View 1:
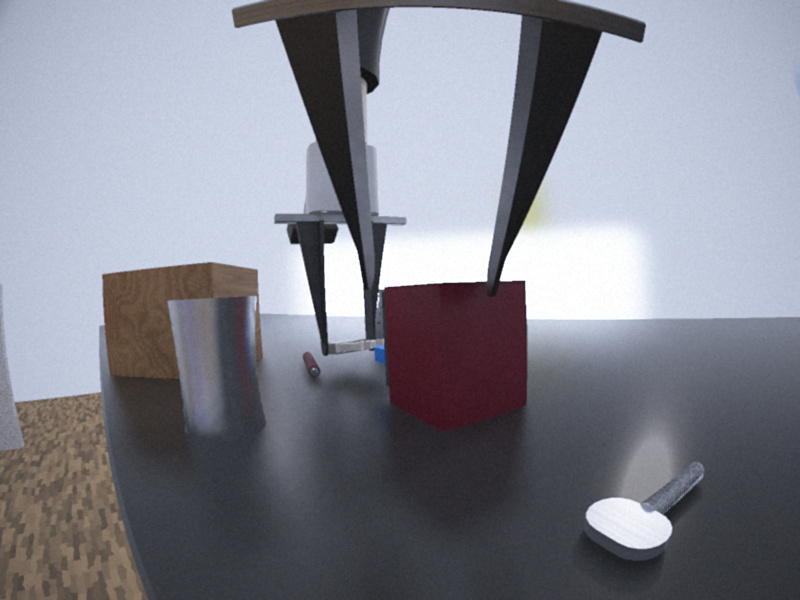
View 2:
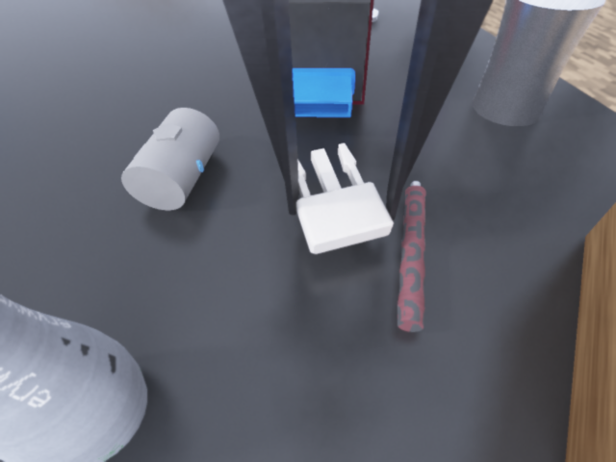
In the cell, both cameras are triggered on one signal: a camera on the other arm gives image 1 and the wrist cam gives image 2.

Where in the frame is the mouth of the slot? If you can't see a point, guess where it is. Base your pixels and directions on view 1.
x=396, y=350
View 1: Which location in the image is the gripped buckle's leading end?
x=373, y=344
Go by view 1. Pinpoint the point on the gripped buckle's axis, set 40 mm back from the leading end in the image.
x=339, y=347
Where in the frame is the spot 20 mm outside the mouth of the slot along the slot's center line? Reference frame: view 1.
x=382, y=347
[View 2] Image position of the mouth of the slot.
x=320, y=109
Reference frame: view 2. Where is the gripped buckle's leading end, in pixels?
x=317, y=154
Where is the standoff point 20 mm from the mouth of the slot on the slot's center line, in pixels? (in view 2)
x=318, y=134
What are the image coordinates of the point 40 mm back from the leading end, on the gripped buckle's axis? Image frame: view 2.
x=349, y=232
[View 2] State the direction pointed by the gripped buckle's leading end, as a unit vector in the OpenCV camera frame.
[-0.28, -0.80, 0.53]
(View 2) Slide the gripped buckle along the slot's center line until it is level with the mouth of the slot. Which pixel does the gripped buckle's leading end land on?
x=320, y=109
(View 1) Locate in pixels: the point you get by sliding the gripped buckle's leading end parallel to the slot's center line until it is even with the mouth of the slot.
x=396, y=350
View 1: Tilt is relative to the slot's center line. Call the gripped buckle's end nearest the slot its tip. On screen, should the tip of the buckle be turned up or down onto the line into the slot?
down
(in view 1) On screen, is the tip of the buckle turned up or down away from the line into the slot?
up
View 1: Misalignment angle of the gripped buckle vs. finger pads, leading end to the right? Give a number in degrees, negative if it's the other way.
+22
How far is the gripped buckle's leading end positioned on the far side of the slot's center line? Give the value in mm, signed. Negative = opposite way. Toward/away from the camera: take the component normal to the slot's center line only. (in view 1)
-0.2
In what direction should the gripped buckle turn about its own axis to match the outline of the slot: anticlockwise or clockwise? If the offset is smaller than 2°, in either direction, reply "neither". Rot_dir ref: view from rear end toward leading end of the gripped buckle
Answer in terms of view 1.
neither
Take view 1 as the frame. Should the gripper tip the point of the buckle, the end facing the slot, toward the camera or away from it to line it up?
Toward the camera
